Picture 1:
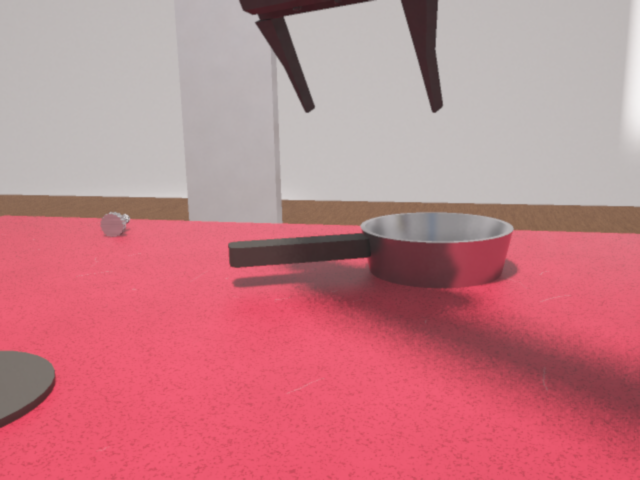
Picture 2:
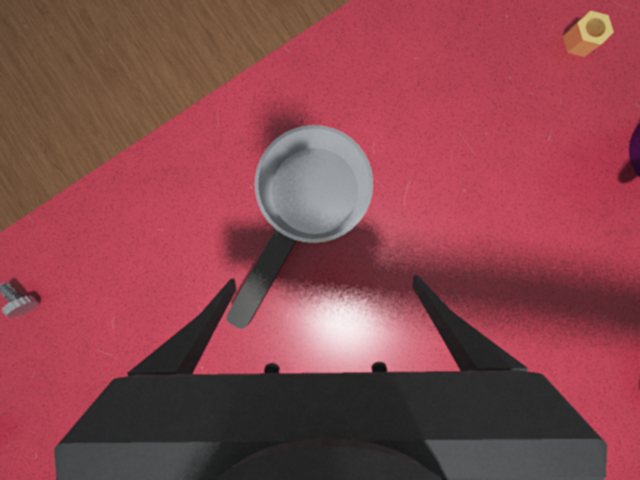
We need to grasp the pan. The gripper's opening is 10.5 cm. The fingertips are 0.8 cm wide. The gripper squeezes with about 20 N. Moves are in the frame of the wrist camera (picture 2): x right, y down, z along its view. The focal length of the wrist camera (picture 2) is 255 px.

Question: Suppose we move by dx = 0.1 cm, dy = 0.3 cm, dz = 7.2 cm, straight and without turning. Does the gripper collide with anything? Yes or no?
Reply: No
